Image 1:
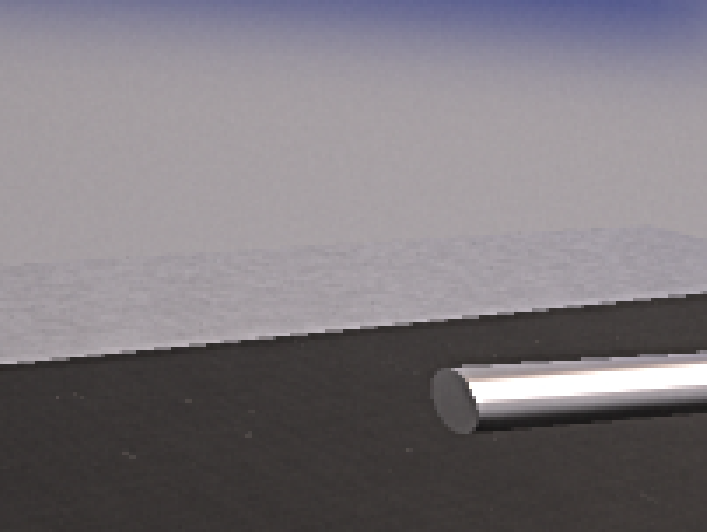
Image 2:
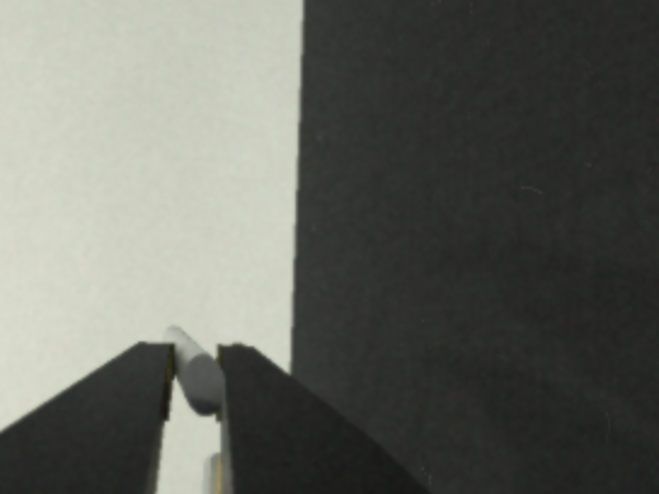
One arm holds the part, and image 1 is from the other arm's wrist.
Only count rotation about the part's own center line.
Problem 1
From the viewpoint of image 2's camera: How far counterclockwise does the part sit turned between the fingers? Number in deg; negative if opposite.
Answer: +10
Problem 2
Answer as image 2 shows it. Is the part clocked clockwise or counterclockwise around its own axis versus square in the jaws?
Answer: counterclockwise
